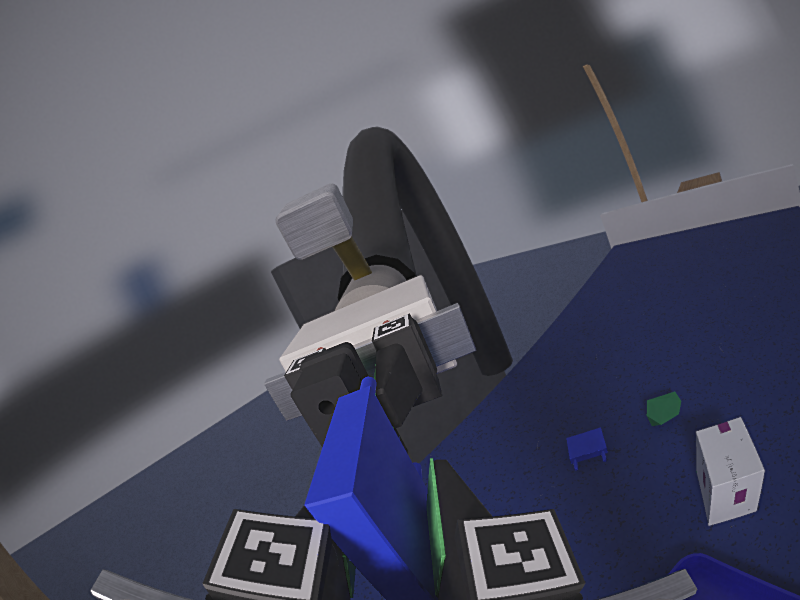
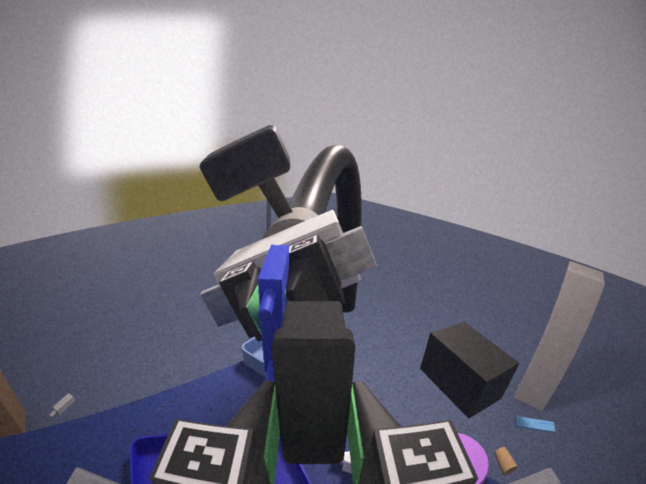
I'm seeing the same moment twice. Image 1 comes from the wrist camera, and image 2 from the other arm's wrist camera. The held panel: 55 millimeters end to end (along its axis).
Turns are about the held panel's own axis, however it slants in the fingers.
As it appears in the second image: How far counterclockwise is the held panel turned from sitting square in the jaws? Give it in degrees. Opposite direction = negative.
-25

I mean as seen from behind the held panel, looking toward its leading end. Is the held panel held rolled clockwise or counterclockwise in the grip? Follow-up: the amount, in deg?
25° counterclockwise

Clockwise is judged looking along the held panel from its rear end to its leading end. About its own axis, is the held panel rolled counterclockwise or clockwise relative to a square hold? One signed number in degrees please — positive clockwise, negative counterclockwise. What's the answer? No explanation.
-25

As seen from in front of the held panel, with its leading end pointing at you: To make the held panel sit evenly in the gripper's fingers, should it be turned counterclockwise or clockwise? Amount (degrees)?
25° counterclockwise

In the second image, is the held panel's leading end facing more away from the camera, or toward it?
toward
